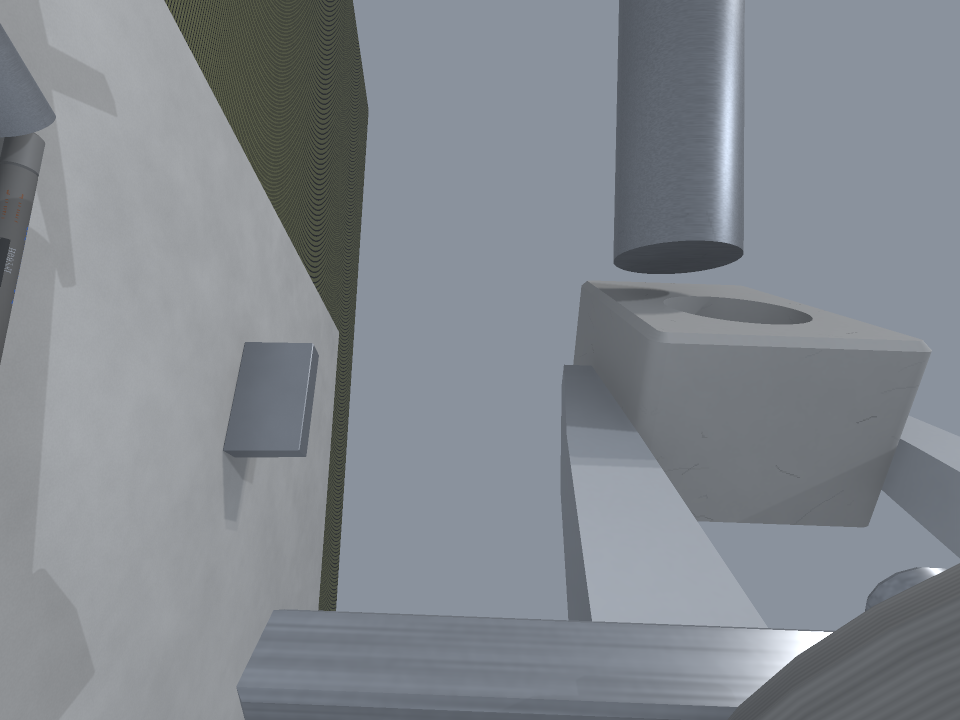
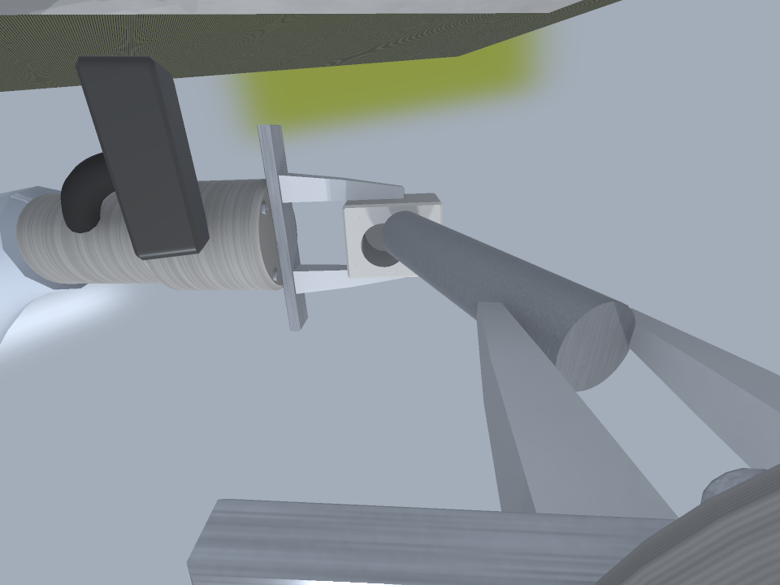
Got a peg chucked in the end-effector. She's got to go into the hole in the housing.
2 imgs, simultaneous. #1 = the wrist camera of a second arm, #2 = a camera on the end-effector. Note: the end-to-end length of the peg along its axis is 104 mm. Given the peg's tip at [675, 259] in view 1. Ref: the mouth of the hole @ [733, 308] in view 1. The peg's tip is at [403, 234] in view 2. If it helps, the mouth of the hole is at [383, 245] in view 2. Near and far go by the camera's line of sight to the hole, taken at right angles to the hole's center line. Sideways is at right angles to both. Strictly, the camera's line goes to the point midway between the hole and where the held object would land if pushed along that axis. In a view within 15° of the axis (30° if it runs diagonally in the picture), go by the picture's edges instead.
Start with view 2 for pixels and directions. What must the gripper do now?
Swing the peg's tail end 21.7° left, pivoting on its tip. Move the peg 9.1 mm left and 7.4 mm away from the camera. Then slide it straight in.
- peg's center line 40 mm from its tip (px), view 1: [677, 47]
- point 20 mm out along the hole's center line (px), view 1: [760, 178]
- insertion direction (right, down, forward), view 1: [-0.03, 0.95, 0.31]
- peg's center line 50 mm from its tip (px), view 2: [461, 268]
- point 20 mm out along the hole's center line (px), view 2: [382, 259]
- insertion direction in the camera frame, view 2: [0.02, -0.40, 0.92]
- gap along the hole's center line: 6.7 mm
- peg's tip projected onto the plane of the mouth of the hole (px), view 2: [402, 230]
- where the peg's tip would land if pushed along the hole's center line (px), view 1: [668, 296]

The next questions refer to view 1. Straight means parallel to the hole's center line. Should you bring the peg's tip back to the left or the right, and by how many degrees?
The left, 9.0°

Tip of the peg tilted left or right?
Right
